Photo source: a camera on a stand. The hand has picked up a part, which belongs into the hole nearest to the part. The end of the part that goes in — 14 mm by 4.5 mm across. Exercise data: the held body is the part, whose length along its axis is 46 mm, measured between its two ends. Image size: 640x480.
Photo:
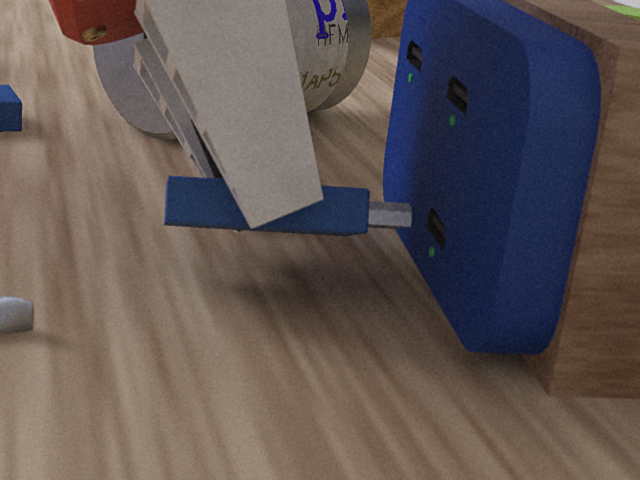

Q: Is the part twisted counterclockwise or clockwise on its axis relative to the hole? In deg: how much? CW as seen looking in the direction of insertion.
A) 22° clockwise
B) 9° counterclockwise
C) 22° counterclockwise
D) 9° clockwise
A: C

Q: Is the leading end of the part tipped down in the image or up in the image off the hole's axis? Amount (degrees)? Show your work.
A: Leading end at (404, 216)
30 mm back along its center line: (250, 206)
If it were straight, that would be at (250, 207)
The difference has a component of 0.5 px up in the image
At about 5.26 px/mm, that's 0.5 / 5.26 = 0.1 mm
Its back end leans asin(0.1 / 30) = 0° that way
Answer: 0°

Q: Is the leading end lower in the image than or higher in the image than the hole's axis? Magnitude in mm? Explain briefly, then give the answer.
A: Leading end at (404, 216), hole at (436, 227)
Gap along the axis ≈ 6.9 mm
Pushed straight in, it lands at (438, 218)
Its miss has a component of 9.0 px up in the image
Scale that way ≈ 5.09 px/mm
Offset = 9.0 / 5.09 = 1.8 mm
Answer: Higher, 1.8 mm

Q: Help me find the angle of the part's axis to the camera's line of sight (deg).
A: 76°

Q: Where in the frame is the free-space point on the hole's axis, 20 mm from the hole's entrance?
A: (336, 221)

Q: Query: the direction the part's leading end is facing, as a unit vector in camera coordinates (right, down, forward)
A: [0.99, 0.06, 0.16]
